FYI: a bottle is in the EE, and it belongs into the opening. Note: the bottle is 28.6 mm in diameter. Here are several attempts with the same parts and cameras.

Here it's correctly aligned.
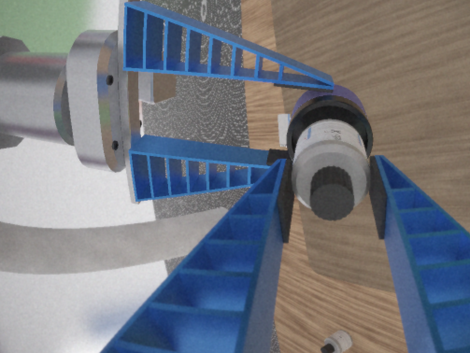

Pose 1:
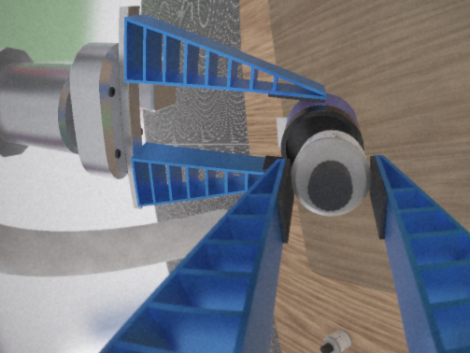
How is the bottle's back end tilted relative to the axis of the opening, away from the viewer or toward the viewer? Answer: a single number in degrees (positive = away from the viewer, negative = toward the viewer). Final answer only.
-15
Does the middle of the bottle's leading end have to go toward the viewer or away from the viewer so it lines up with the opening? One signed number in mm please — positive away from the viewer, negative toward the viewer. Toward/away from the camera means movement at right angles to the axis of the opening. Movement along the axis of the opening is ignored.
0.2

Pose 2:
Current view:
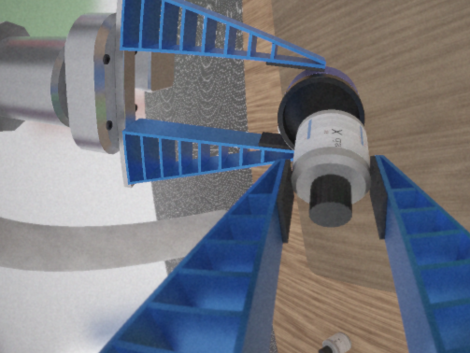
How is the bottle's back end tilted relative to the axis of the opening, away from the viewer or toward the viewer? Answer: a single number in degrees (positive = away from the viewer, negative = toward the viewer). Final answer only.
20
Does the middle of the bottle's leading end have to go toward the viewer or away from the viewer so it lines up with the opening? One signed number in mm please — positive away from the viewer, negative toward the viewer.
-2.7

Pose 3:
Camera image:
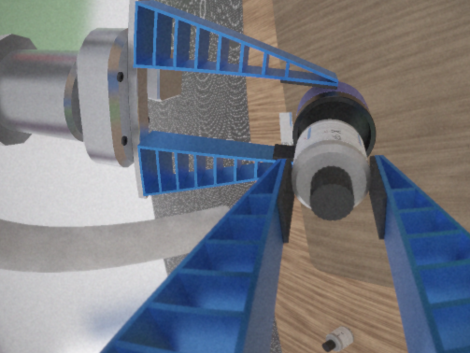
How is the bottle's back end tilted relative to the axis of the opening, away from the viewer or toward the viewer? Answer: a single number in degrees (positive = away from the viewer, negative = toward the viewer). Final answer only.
0
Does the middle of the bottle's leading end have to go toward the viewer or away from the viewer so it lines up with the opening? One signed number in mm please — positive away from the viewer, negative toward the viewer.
0.1
